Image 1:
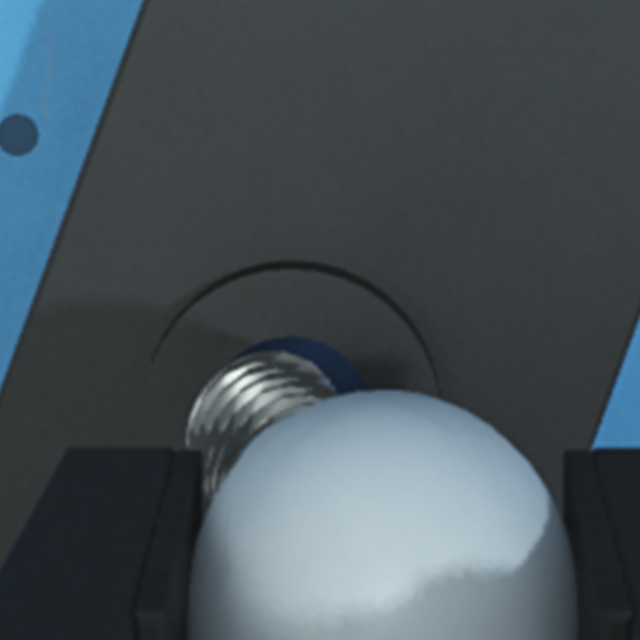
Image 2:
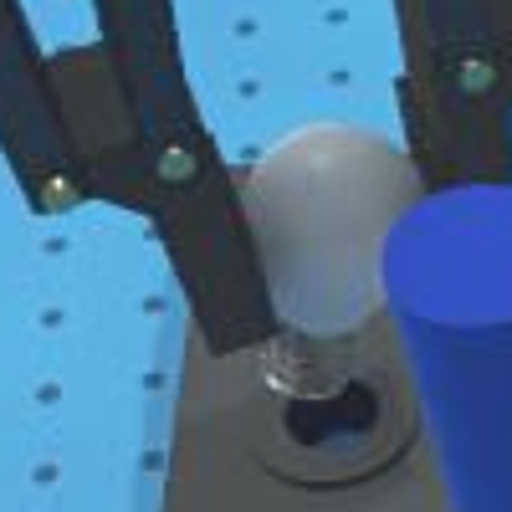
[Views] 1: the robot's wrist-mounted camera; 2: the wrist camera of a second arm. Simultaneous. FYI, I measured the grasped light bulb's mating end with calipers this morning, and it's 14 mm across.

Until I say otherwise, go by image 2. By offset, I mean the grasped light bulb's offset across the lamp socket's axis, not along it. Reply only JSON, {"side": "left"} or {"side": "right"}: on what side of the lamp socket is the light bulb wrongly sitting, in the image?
{"side": "left"}
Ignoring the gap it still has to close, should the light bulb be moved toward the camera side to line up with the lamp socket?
Yes
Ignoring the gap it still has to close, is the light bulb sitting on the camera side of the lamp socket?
No
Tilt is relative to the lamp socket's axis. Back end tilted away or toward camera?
away
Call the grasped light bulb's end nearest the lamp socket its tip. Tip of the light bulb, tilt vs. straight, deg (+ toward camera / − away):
2°
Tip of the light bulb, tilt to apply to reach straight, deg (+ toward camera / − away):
-2°
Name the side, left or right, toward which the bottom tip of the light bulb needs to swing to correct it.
right
